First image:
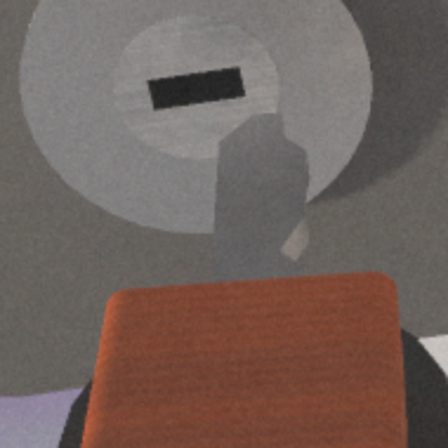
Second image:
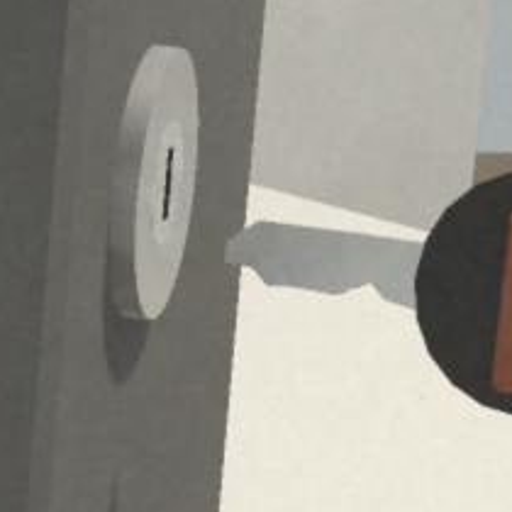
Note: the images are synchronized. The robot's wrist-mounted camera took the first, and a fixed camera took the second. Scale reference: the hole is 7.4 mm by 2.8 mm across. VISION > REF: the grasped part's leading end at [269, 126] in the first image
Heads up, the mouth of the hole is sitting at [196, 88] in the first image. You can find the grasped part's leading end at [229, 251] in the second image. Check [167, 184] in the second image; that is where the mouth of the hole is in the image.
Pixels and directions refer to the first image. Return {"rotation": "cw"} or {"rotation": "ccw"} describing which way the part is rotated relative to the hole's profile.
{"rotation": "cw"}
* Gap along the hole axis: 7 mm
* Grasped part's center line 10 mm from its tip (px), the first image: [267, 215]
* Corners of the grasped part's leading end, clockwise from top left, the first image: [253, 114], [281, 112], [285, 139], [256, 141]
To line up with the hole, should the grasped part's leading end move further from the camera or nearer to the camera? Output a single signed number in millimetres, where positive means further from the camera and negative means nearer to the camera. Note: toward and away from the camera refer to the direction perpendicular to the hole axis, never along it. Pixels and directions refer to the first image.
1
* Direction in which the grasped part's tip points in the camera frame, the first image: [-0.05, -0.51, 0.86]
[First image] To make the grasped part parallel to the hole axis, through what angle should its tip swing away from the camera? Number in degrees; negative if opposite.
6
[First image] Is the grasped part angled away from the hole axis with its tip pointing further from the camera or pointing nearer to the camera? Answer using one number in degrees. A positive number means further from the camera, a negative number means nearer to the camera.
-6
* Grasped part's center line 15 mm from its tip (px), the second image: [371, 270]
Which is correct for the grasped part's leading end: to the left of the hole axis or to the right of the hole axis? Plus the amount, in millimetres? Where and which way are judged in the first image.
Right, 6 mm
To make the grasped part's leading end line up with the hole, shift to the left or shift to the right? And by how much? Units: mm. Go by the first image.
Left, 6 mm
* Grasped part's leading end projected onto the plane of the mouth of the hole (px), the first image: [272, 79]
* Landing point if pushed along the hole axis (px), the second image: [162, 243]
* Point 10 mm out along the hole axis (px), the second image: [264, 195]
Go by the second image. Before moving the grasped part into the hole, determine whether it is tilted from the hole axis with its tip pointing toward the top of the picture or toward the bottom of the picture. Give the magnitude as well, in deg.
Up, 1 degree
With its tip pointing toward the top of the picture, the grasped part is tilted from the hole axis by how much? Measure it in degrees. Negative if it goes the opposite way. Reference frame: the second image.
1
